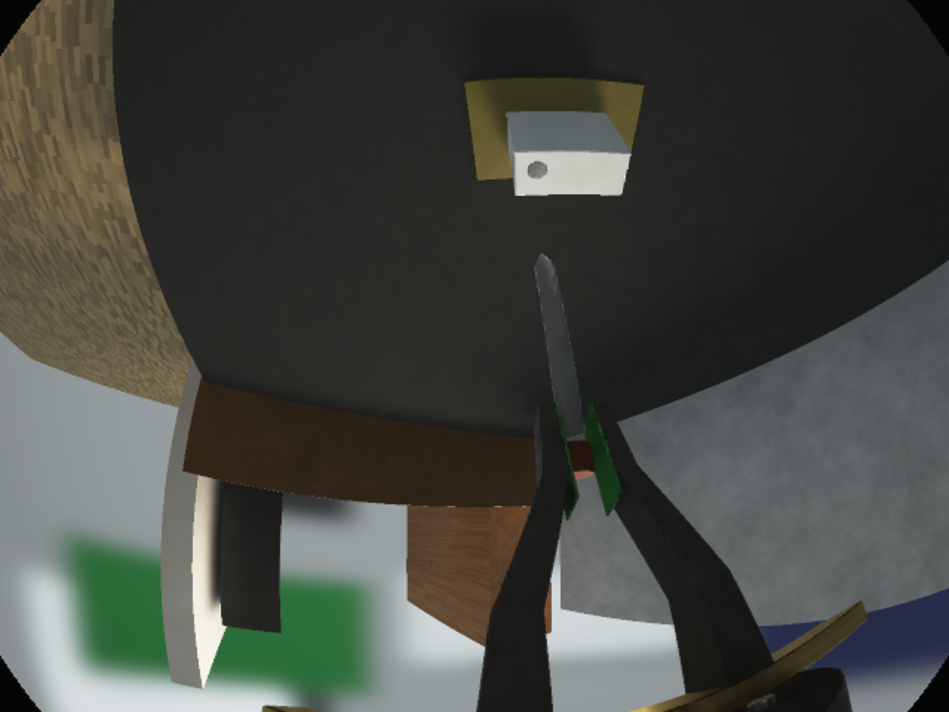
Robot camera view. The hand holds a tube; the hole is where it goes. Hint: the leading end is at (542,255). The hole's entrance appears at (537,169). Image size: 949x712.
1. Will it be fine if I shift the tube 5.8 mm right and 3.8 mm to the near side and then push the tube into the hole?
Not yet. Swing the tube's tail end 8° to the far side, pivoting on its leading end. Then make that move, and guide it straight in.
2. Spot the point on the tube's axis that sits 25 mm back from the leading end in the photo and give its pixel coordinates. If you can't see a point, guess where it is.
(550,298)
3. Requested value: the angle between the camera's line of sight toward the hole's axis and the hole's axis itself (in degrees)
35
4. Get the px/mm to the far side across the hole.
1.5
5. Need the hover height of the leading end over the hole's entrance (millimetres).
56.9
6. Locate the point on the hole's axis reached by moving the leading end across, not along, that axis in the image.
(554,247)
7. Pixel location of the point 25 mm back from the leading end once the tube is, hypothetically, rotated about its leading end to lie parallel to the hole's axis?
(549,304)
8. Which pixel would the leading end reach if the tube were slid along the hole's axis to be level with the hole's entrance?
(527,177)
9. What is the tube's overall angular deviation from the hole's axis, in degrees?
8
